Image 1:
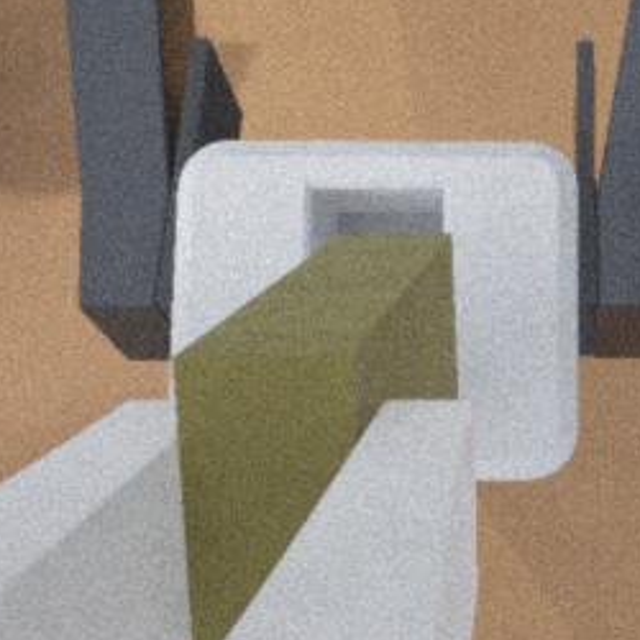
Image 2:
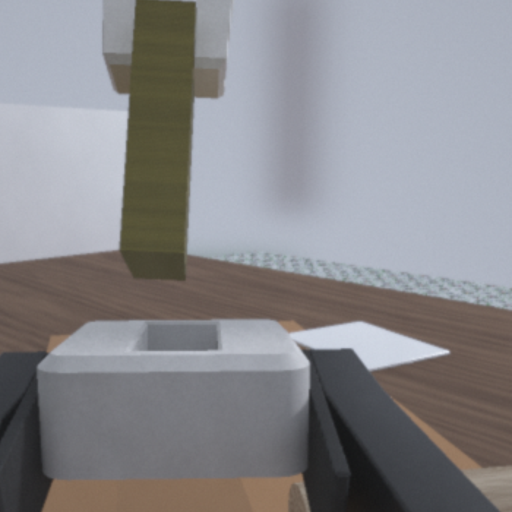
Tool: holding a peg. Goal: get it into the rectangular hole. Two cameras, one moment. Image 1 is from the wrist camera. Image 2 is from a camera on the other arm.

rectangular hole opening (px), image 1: (374, 313)
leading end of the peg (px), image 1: (400, 356)
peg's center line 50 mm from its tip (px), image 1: (284, 527)
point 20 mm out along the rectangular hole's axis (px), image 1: (348, 298)
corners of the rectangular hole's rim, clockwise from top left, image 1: (310, 186), (443, 187), (440, 443), (302, 444)
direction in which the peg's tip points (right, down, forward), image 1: [0.00, -0.14, 0.99]
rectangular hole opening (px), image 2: (178, 334)
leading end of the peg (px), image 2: (156, 267)
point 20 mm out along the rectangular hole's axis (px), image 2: (176, 236)
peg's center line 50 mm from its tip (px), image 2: (167, 51)
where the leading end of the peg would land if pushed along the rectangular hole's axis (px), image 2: (157, 329)
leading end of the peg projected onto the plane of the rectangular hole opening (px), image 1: (414, 361)
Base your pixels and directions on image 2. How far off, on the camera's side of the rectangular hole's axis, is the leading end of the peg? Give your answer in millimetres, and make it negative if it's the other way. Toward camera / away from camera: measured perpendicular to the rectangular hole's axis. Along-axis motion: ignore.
-6
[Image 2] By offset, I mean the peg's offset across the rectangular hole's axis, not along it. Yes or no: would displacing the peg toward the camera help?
Yes
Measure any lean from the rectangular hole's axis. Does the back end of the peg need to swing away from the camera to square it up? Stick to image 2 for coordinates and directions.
No
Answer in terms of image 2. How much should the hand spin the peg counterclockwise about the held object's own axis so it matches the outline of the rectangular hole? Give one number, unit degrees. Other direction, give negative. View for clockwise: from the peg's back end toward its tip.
-1
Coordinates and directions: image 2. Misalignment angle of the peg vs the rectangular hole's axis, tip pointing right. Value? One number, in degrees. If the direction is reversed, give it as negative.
-4
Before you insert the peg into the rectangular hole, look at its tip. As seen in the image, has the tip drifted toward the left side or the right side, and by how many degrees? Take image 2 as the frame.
The left side, 4 degrees
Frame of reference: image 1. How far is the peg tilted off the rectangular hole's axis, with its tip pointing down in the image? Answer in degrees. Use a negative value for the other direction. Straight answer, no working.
-17
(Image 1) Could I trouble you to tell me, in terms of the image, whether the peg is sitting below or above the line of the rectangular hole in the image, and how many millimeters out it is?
Below, 6 mm
